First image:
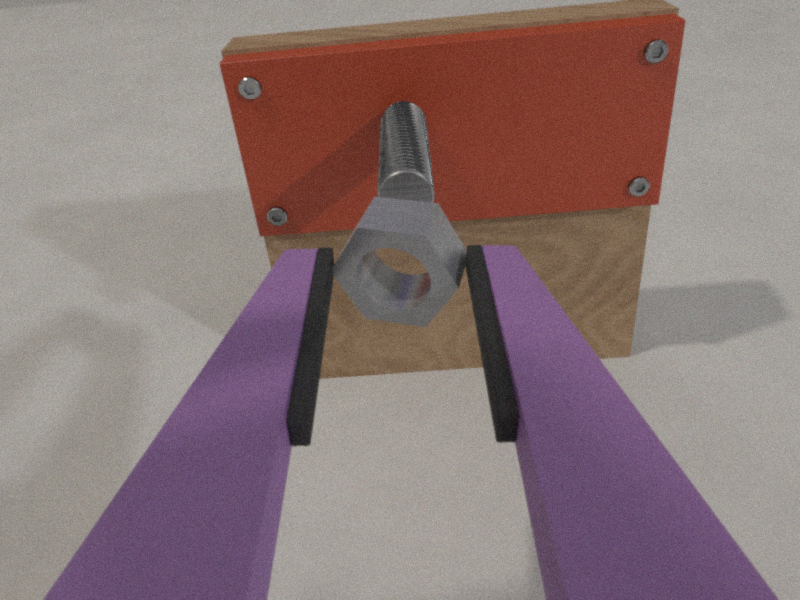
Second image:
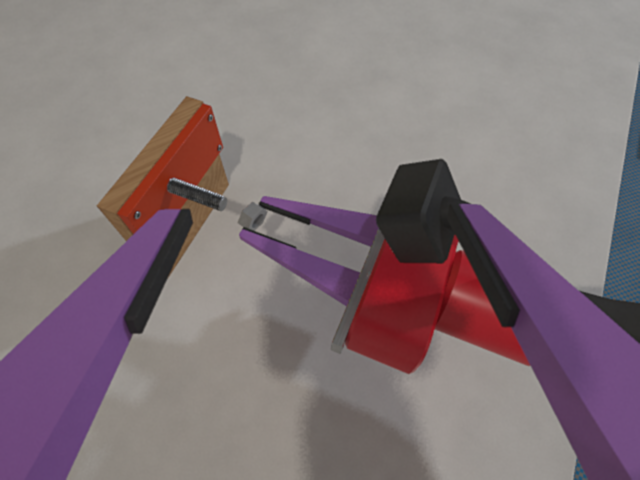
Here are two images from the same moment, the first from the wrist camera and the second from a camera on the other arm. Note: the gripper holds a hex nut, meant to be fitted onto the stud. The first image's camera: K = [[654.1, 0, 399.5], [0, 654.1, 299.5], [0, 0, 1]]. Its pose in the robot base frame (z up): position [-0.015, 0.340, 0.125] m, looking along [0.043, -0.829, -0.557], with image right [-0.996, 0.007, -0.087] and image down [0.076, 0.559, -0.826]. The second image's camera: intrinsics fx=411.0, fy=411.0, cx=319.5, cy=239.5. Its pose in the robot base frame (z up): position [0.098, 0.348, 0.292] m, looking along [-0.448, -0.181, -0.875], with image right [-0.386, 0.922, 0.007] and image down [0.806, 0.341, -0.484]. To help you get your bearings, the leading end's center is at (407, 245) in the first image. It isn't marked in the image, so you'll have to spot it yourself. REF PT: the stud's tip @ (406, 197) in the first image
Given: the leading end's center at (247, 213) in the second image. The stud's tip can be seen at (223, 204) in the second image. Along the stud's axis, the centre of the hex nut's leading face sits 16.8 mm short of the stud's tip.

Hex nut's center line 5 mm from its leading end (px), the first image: (399, 265)
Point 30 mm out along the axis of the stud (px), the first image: (409, 294)
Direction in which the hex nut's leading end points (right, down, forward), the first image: [0.24, -0.62, 0.74]
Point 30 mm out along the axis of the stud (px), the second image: (266, 220)
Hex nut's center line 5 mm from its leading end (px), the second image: (253, 217)
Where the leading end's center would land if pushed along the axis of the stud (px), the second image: (223, 204)
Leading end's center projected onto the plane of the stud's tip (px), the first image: (406, 197)
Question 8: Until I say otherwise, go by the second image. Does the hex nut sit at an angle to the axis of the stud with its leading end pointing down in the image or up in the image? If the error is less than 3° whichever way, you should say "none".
Up
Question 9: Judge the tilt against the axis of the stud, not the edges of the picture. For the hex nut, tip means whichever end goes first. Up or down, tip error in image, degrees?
Up 15°
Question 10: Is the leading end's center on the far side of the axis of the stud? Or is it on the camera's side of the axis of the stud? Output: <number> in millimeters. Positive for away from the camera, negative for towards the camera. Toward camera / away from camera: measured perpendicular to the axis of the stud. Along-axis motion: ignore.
0.0
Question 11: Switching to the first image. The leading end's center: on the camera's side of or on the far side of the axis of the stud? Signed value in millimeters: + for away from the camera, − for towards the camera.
0.0
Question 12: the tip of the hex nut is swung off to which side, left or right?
right
